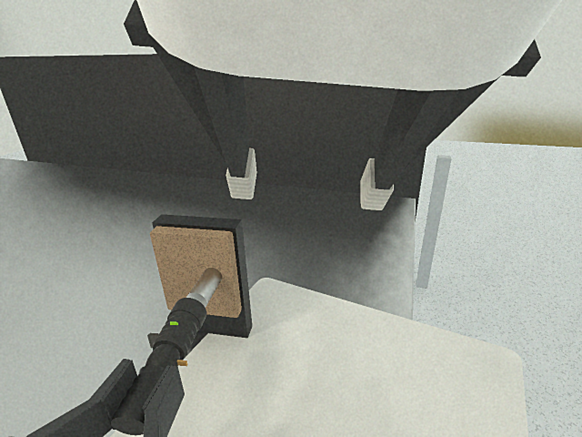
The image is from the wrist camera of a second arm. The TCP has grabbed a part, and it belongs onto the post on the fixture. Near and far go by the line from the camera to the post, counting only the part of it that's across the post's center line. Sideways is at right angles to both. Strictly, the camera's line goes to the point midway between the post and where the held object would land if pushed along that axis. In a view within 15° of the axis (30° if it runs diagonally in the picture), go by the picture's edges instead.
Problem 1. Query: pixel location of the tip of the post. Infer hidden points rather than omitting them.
(196, 301)
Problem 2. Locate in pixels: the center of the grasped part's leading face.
(190, 310)
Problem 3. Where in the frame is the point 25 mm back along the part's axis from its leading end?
(176, 337)
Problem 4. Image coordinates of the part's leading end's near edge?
(197, 299)
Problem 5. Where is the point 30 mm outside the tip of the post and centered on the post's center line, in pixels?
(177, 331)
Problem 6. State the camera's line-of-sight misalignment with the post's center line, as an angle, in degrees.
48
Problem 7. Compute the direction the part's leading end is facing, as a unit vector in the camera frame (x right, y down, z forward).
[0.11, -0.45, 0.89]
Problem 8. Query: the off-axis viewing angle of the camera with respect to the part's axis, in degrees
47
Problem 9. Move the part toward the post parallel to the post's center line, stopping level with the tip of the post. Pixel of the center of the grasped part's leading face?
(197, 299)
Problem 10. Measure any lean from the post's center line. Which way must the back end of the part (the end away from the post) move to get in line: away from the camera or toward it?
Away from the camera
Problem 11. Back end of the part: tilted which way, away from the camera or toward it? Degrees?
Toward the camera, 3°
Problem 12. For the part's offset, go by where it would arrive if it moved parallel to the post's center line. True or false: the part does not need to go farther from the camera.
False
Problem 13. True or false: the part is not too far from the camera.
True
